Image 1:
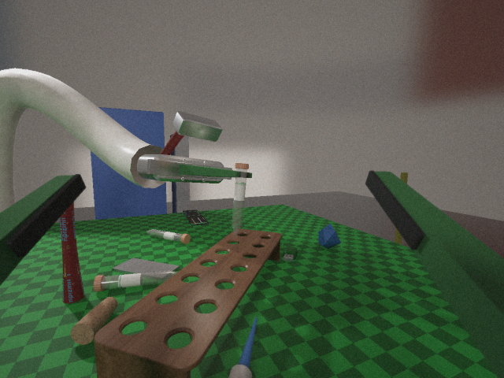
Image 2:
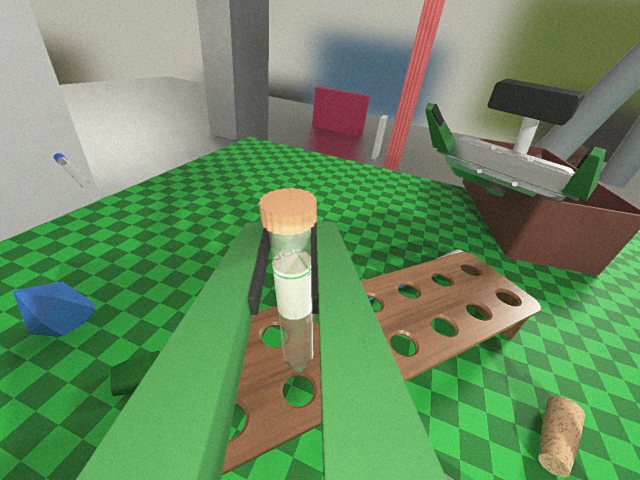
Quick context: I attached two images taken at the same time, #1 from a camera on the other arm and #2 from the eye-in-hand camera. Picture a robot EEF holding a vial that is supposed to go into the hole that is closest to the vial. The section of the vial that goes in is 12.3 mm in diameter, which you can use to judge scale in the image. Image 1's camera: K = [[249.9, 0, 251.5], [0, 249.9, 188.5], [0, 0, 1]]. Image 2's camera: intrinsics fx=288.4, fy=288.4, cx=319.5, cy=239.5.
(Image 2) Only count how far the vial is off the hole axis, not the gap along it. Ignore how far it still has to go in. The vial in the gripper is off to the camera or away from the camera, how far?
Away from the camera, 4 mm.

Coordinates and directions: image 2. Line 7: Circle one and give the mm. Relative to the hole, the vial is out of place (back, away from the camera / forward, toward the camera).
Back, away from the camera, 4 mm

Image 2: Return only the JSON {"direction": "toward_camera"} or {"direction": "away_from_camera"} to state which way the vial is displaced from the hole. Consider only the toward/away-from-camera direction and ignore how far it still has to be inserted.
{"direction": "away_from_camera"}

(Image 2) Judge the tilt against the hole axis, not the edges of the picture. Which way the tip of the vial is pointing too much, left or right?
It points too much to the right.
